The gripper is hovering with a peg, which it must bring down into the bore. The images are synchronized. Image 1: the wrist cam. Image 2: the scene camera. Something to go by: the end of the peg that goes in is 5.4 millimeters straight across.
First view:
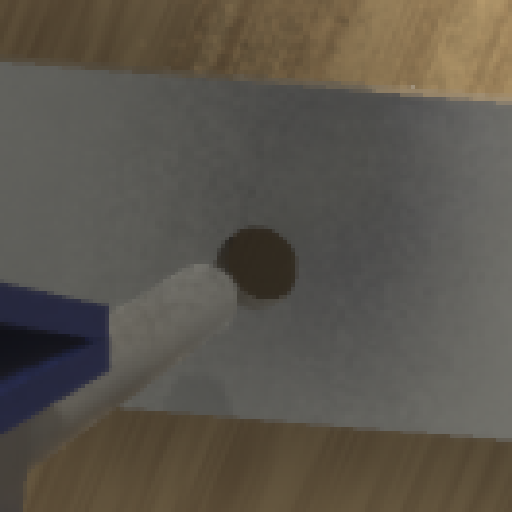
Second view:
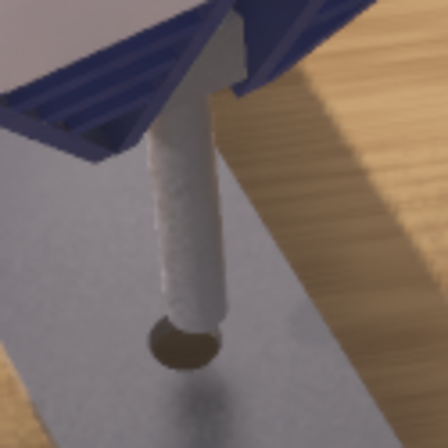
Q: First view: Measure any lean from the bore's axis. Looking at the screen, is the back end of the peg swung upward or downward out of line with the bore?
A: upward

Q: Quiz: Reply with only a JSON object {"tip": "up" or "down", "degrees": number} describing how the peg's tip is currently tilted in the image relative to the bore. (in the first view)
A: {"tip": "down", "degrees": 1.9}

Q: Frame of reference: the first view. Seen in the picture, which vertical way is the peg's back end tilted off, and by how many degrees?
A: Up, 1.9°

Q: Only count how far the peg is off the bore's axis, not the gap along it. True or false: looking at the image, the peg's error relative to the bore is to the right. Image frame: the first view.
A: False
